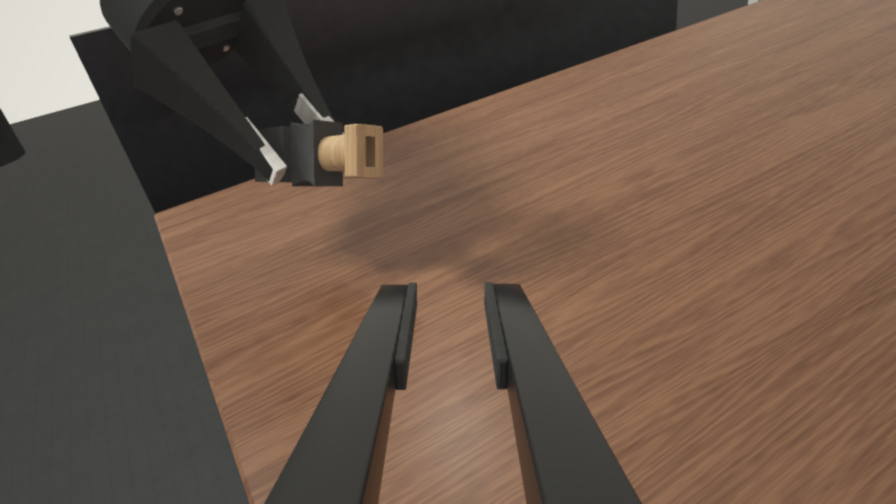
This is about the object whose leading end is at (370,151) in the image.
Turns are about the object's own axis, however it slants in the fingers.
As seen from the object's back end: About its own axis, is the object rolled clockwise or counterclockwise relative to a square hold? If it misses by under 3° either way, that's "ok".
counterclockwise
